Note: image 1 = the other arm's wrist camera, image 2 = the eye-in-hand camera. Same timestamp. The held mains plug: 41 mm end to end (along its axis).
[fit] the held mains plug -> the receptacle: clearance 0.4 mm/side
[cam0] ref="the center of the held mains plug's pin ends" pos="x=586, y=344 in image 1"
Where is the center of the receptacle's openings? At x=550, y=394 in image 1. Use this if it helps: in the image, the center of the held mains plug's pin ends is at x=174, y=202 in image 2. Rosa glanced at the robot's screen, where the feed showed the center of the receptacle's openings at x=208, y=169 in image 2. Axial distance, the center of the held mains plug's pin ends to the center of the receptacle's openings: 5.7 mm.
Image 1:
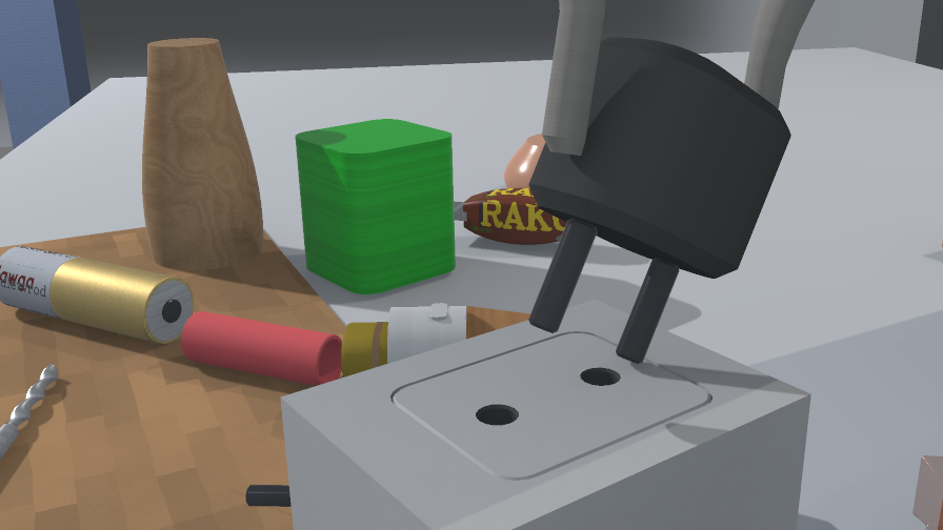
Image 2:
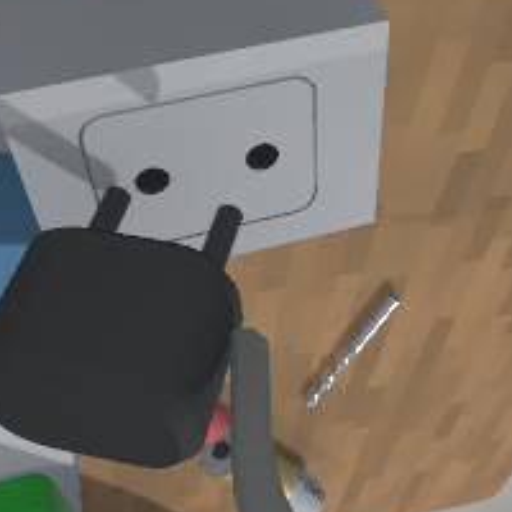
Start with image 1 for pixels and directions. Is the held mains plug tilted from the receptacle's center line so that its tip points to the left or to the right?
left
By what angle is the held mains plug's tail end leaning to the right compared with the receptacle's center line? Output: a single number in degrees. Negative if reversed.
20.9
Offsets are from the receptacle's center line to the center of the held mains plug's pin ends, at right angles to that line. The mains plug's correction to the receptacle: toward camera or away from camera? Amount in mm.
Toward camera, 4.8 mm.
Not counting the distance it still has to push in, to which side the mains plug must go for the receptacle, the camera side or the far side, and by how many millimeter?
To the camera side, 4.8 mm.
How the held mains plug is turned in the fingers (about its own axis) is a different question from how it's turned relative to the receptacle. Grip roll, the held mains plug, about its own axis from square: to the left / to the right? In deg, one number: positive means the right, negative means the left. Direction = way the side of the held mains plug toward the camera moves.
-2.0
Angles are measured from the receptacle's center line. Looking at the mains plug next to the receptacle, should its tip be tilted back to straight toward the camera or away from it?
Its tip should be tilted back away from the camera.
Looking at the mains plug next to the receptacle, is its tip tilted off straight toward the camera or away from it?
Its tip is tilted off toward the camera.
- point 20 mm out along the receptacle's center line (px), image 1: x=551, y=263
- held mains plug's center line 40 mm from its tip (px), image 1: x=689, y=88
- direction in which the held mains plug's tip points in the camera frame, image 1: [-0.37, 0.93, 0.01]
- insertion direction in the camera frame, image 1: [0.02, 0.94, 0.34]
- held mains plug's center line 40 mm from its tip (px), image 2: x=82, y=415
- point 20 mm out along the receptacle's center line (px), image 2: x=237, y=253
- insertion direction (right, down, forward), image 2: [-0.30, -0.73, 0.61]
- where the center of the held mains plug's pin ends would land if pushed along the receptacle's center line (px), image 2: x=167, y=179
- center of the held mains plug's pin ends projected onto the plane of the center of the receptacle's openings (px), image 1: x=585, y=380
